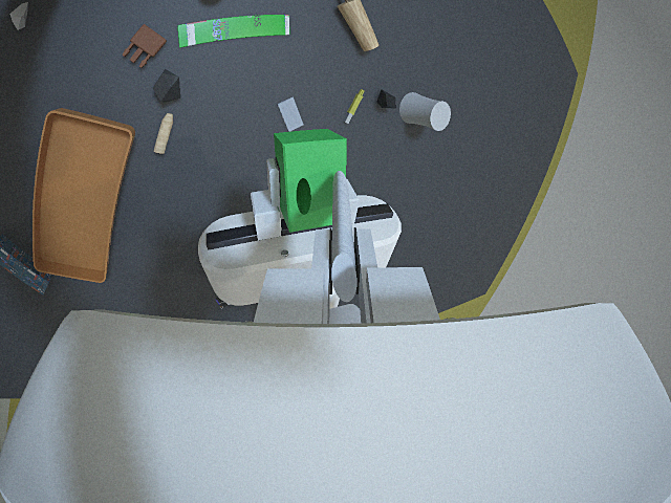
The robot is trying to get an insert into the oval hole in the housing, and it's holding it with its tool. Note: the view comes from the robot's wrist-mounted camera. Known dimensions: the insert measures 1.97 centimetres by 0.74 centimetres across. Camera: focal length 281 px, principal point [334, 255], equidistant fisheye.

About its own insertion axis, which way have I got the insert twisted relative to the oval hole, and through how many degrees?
Counterclockwise, through 7 degrees.
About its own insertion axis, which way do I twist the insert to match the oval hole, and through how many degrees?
Clockwise, through 7 degrees.
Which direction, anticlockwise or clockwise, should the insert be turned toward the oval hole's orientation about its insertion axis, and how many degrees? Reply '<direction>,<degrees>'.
clockwise,7
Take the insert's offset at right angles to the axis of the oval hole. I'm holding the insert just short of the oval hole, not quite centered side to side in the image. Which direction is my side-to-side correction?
Leftward.
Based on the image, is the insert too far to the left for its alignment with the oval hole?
No
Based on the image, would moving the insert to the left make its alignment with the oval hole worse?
No
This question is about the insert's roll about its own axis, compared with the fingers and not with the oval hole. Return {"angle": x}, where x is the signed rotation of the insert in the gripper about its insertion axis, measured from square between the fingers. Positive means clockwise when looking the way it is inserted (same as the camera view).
{"angle": -5}
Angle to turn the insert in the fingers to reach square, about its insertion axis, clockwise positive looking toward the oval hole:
+5°
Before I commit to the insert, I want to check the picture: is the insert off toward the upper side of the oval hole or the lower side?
It's off toward the upper side in the picture.
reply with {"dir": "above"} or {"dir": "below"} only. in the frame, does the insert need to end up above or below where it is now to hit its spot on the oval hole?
{"dir": "below"}
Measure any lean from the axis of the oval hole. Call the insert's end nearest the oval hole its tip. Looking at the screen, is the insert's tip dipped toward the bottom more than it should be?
No
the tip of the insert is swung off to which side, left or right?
right
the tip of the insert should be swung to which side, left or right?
left
